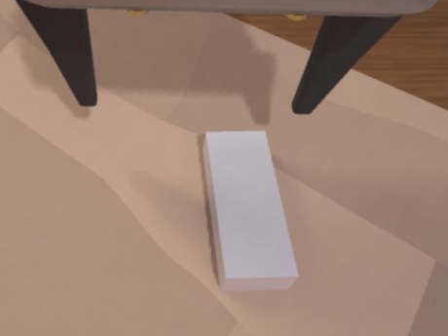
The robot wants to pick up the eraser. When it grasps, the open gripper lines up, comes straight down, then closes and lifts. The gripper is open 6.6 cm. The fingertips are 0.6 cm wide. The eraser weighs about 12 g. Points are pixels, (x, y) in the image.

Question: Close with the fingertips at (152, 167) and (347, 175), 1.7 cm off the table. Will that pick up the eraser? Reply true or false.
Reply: false
